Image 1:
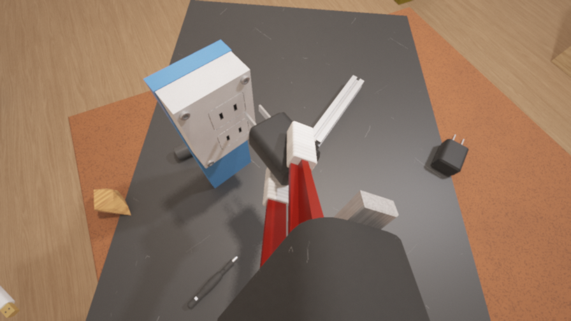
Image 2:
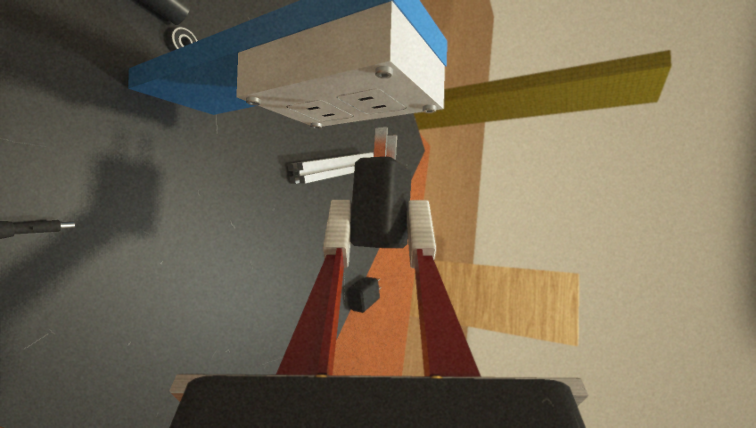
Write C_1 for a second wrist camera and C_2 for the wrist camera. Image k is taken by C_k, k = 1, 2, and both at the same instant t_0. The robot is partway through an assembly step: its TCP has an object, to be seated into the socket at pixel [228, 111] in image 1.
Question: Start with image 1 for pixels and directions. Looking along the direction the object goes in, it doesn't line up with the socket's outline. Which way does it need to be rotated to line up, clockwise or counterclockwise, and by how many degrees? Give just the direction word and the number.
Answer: counterclockwise 5

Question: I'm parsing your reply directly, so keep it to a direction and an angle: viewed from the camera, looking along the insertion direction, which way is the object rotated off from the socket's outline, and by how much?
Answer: clockwise 5°

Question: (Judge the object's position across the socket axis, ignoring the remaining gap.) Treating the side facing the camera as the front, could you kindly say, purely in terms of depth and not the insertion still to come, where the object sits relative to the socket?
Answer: Behind it

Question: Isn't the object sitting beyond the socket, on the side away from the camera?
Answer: Yes

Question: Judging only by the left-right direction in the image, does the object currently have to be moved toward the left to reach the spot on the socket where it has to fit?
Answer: Yes

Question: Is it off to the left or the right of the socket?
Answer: right

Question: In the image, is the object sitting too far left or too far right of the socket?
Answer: Right

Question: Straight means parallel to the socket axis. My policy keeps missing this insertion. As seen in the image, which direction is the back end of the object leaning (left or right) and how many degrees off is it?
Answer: Left, 4 degrees

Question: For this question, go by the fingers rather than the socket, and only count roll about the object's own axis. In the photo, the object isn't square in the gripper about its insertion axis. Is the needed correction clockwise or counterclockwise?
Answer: Clockwise

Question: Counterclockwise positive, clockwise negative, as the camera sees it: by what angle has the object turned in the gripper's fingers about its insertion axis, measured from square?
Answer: 25°

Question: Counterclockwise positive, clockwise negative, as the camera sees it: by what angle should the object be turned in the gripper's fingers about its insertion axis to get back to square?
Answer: -25°
